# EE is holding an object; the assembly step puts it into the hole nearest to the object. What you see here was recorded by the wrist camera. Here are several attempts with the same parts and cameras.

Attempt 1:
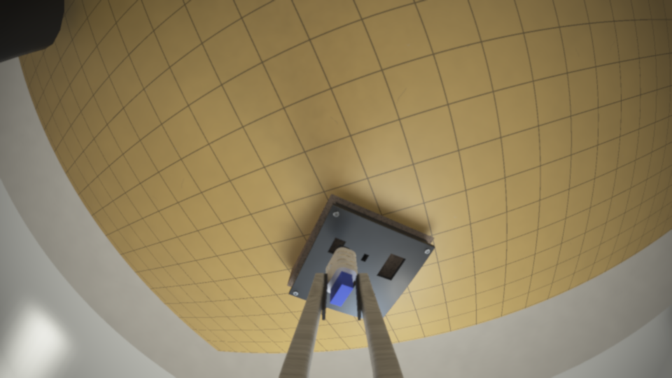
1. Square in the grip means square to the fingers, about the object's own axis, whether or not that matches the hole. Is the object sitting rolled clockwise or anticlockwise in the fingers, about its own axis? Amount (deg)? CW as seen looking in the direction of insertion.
clockwise, 25°
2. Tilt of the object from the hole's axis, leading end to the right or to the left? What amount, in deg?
left, 1°
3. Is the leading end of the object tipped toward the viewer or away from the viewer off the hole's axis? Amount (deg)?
toward, 1°
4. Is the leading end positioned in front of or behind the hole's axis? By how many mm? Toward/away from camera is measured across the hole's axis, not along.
in front, 4.4 mm
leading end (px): [340, 251]
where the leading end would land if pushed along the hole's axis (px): [340, 242]
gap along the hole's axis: 14.3 mm

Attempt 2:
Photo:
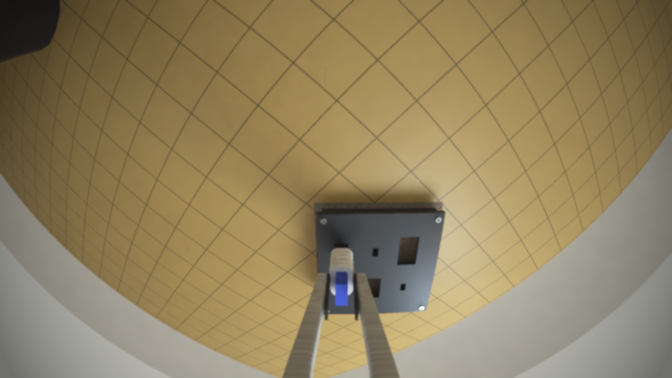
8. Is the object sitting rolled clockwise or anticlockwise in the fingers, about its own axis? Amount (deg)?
0°
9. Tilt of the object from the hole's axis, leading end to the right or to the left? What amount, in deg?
0°
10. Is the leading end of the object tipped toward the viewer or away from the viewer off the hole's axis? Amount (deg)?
0°
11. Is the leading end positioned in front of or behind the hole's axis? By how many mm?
0.0 mm
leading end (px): [341, 252]
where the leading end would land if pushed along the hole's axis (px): [341, 252]
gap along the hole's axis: 0.1 mm

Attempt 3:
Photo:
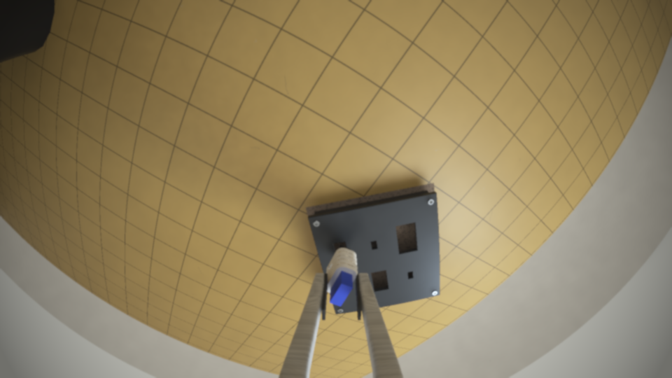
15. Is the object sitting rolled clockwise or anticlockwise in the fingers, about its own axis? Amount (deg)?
clockwise, 25°
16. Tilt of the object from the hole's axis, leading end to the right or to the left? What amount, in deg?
0°
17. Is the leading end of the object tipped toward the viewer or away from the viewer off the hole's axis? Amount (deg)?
0°
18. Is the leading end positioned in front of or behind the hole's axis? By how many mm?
0.0 mm
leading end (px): [341, 252]
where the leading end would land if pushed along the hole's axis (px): [341, 251]
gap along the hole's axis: 2.4 mm

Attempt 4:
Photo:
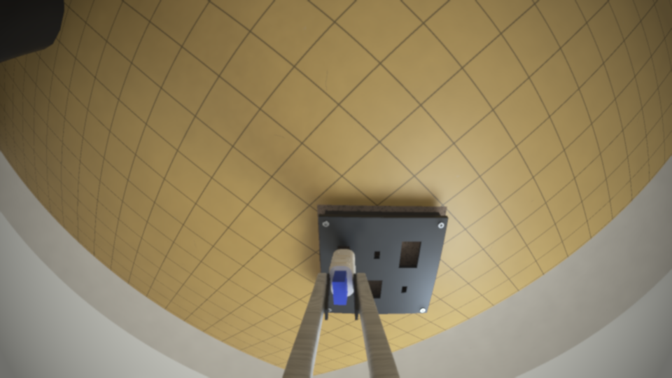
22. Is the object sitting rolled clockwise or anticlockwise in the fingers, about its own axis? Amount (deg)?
anticlockwise, 3°
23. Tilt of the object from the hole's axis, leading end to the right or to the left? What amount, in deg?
right, 3°
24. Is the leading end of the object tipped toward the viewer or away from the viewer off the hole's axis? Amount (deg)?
away, 7°
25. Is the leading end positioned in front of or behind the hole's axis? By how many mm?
behind, 0.2 mm
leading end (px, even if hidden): [346, 256]
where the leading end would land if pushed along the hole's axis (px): [346, 254]
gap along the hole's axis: 1.7 mm

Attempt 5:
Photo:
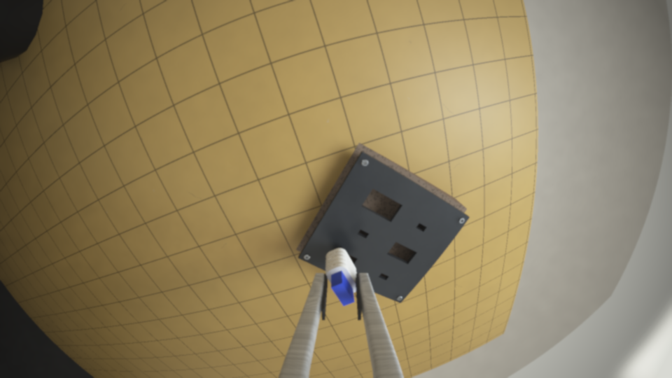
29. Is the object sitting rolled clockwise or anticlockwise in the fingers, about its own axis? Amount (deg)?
anticlockwise, 26°
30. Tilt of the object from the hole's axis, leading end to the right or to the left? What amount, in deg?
left, 2°
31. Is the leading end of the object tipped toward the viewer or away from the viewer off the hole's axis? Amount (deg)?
away, 1°
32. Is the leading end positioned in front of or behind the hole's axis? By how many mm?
in front, 5.9 mm
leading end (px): [340, 253]
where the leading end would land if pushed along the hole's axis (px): [340, 253]
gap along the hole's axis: 0.9 mm
